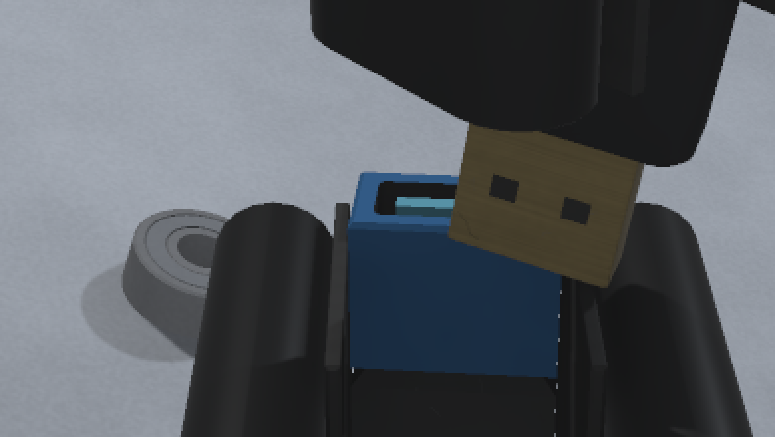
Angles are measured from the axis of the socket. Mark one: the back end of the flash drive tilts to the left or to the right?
right
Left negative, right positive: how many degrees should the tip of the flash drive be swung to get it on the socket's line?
9°
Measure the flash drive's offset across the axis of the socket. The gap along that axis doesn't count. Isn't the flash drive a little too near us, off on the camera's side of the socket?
Yes
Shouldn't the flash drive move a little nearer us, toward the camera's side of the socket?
No
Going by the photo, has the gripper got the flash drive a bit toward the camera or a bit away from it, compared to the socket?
A bit toward the camera, 9 mm.
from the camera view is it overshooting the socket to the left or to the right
to the right
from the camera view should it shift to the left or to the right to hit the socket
to the left
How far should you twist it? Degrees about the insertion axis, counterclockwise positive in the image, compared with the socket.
+14
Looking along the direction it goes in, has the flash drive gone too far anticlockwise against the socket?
No
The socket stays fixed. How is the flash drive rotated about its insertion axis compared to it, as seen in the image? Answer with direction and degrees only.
clockwise 14 degrees
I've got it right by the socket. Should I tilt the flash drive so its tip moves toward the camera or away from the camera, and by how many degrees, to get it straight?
Tip toward the camera, 4°
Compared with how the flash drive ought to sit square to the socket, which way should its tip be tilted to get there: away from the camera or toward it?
Toward it
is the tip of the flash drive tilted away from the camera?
yes
